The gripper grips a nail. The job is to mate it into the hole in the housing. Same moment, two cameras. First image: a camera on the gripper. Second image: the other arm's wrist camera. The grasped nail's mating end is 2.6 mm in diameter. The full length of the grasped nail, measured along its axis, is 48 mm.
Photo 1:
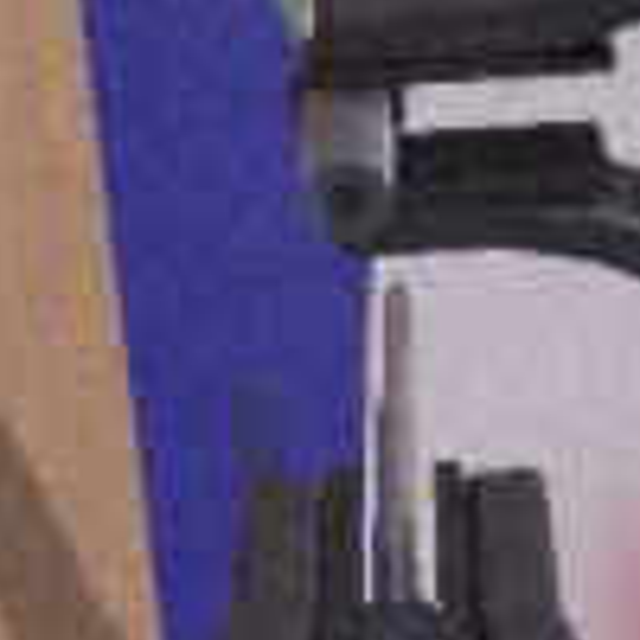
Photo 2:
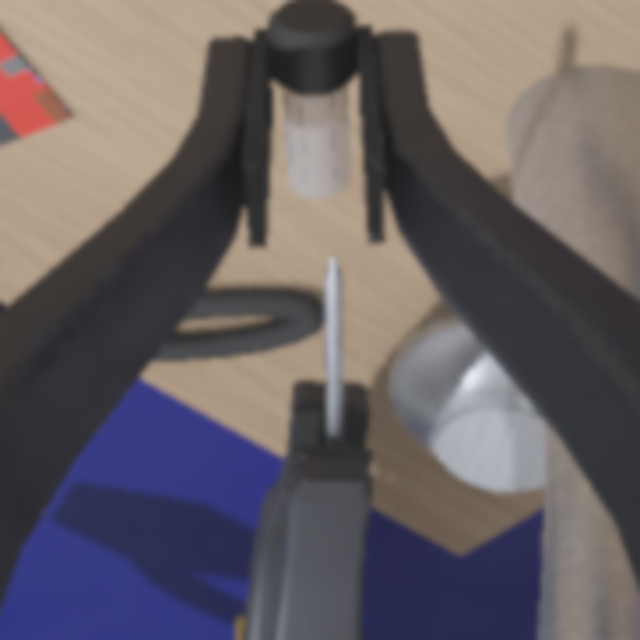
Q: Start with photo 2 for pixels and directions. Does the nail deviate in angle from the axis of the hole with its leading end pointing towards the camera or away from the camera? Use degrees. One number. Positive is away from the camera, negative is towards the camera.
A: 0
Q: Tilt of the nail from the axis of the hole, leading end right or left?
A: Right
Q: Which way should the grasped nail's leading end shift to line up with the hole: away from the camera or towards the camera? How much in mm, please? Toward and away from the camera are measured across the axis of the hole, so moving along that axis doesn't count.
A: Away, 4.7 mm
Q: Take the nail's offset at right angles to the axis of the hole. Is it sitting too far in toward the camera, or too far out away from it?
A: Too far in toward the camera
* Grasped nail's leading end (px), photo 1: [397, 276]
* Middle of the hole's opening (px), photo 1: [345, 202]
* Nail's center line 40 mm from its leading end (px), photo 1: [399, 557]
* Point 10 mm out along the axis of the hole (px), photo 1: [344, 259]
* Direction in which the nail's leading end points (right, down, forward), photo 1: [-0.01, -0.52, 0.85]
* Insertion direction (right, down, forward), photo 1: [-0.01, -0.55, 0.84]
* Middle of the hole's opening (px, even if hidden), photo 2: [319, 177]
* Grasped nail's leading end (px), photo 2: [334, 256]
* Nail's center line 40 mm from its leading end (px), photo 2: [335, 440]
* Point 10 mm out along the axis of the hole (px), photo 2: [322, 230]
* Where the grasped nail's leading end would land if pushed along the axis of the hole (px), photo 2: [331, 200]
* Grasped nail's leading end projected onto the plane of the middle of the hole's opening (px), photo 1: [397, 215]
